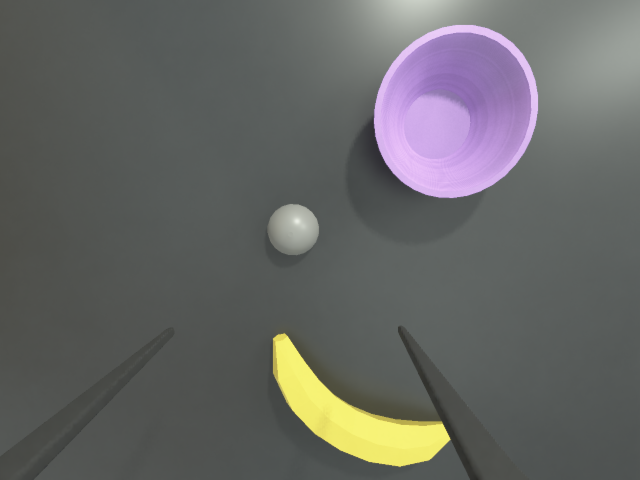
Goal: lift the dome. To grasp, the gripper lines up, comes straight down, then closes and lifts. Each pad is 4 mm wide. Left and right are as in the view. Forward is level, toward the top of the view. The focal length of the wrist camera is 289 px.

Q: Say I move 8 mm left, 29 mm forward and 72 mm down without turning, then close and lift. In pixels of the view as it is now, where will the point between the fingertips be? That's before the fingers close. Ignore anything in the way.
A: (287, 233)

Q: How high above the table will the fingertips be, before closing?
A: 12 mm

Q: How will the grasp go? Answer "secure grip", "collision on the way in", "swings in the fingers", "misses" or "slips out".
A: slips out
